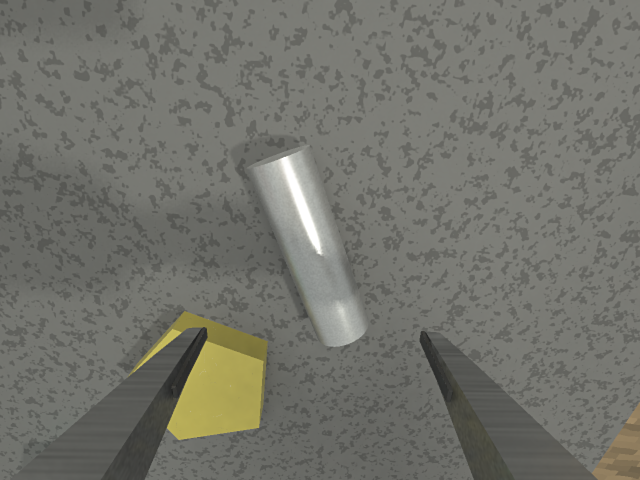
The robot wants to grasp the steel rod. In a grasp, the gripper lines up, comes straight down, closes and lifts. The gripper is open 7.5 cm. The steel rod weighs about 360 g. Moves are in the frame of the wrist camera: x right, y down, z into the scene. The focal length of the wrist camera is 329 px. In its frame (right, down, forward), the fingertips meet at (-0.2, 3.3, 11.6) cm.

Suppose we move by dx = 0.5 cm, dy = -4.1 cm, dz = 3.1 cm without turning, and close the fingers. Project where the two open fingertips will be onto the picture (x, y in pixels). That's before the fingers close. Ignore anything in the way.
(242, 220) and (410, 224)

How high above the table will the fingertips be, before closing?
0.7 cm

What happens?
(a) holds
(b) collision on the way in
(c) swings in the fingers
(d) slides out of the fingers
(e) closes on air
a
